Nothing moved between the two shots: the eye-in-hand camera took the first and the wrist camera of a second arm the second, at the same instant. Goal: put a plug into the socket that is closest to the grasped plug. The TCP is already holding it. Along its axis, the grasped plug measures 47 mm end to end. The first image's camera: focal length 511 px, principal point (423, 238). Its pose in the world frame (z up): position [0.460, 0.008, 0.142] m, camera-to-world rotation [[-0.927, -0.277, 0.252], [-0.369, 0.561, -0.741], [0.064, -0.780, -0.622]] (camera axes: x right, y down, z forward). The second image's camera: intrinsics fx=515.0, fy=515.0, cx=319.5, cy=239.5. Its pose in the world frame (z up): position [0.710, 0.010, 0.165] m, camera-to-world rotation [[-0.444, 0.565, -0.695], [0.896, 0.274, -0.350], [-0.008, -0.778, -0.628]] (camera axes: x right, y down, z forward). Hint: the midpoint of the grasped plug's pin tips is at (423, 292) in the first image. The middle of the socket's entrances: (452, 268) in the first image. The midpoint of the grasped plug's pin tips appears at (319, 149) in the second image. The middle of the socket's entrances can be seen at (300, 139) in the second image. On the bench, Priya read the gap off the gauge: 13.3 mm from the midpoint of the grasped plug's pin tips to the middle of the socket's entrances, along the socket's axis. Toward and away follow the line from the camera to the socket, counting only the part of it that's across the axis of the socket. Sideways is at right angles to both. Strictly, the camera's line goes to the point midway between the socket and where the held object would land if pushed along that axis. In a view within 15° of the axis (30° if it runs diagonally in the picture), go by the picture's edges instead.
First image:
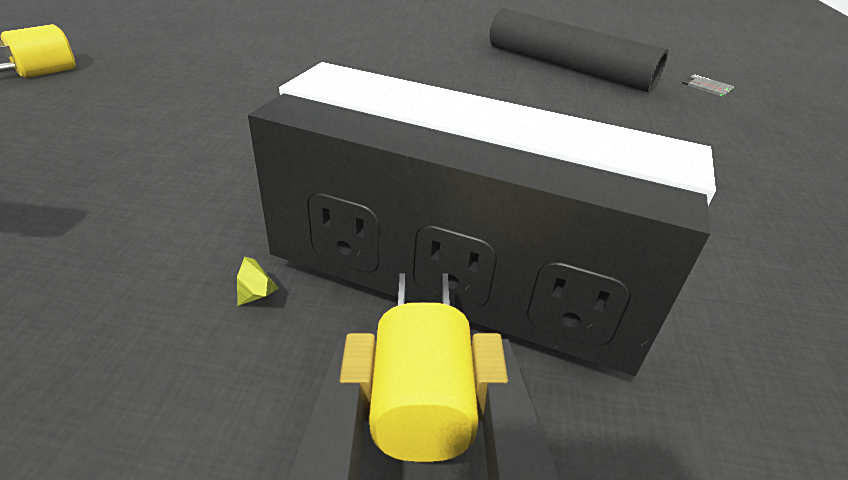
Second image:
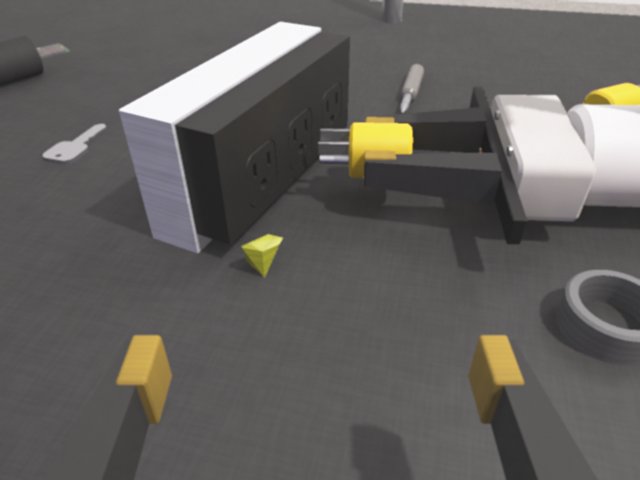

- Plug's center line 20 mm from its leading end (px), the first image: (423, 343)
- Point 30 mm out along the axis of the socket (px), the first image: (417, 333)
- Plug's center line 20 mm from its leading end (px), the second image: (357, 150)
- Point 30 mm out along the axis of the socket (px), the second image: (351, 150)
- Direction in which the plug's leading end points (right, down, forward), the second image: [-1.00, -0.04, 0.07]
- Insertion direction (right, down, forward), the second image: [-0.90, -0.27, 0.35]
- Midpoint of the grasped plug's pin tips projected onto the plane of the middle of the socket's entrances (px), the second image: (296, 144)
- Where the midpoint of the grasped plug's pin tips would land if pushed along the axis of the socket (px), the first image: (438, 266)
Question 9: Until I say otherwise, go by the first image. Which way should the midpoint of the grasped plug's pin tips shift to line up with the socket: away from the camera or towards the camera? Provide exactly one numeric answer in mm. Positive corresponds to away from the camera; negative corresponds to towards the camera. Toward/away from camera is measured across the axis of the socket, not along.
-2.3
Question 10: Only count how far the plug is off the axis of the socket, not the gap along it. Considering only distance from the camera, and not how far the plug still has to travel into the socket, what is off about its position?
It is too far from the camera
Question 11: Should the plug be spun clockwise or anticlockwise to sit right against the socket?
clockwise
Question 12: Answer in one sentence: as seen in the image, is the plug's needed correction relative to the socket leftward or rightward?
Its needed correction is rightward.
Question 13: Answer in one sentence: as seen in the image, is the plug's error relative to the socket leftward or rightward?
Its error is leftward.
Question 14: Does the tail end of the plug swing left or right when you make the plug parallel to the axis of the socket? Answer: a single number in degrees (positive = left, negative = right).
21
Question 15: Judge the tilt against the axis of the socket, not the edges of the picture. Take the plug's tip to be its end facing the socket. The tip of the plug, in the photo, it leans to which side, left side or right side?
left
